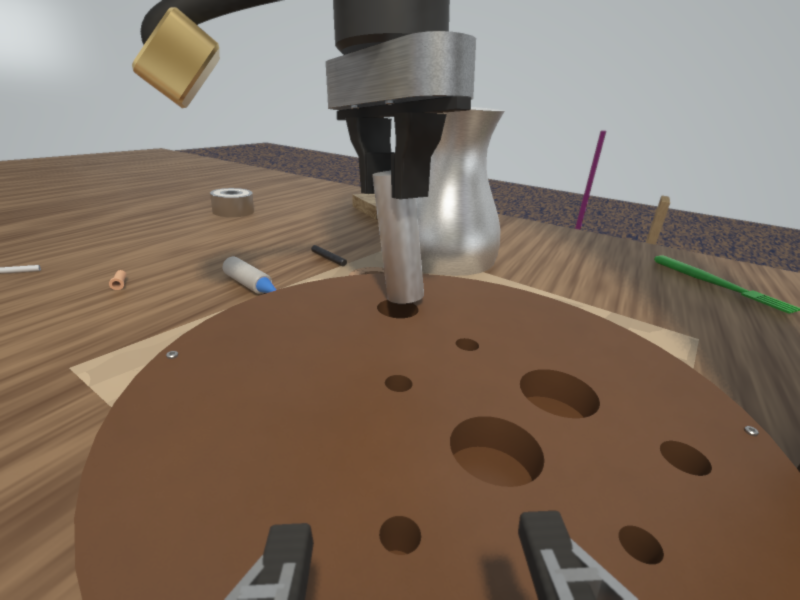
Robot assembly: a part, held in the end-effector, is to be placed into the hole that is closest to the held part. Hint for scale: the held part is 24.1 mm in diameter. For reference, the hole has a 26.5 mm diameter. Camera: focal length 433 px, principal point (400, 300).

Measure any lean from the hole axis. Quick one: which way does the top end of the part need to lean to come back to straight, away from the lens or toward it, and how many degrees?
Toward the lens, 3°
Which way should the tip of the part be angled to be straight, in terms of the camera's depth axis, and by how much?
Away from the camera, 3°
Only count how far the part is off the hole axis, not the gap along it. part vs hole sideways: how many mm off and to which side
4 mm, right
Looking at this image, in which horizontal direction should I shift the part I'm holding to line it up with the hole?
To the left.
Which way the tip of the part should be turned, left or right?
It should be turned to the left.
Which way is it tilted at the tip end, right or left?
right
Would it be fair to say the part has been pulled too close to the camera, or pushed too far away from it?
pushed
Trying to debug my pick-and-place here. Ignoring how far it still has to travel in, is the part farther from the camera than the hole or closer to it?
Farther
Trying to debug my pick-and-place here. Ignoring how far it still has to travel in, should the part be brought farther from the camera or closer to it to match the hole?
Closer
